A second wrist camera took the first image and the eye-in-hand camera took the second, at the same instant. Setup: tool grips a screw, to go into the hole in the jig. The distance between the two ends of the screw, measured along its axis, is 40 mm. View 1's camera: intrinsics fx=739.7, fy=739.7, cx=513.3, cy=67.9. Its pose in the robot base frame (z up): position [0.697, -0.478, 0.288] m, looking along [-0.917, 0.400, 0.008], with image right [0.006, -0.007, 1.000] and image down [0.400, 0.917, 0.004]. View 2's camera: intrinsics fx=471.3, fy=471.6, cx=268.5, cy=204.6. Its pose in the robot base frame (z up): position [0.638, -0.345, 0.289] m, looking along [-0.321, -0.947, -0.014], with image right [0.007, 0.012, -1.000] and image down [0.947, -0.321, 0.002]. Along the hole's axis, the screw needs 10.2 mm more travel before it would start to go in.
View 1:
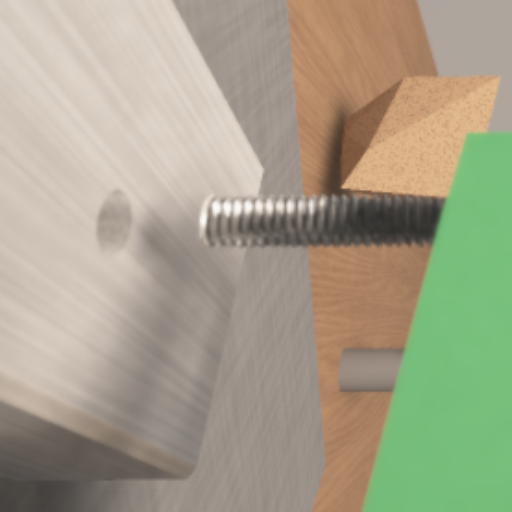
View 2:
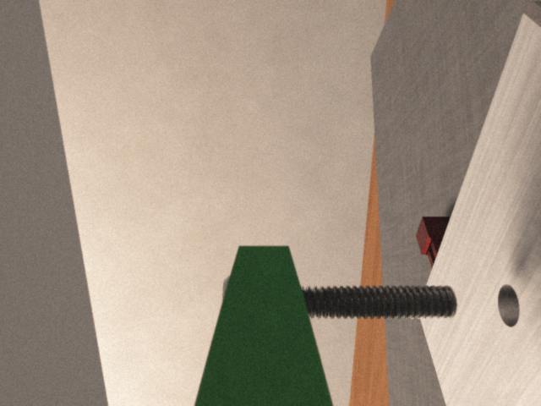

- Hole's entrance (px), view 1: (114, 223)
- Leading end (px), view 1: (209, 221)
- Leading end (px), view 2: (450, 301)
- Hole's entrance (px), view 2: (508, 305)
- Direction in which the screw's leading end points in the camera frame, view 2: [1.00, 0.00, 0.01]
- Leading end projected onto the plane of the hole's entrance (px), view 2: (507, 301)
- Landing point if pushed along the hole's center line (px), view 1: (118, 221)

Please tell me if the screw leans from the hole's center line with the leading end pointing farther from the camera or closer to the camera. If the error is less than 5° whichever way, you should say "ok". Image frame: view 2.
ok

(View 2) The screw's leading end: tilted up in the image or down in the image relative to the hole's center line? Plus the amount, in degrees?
0°
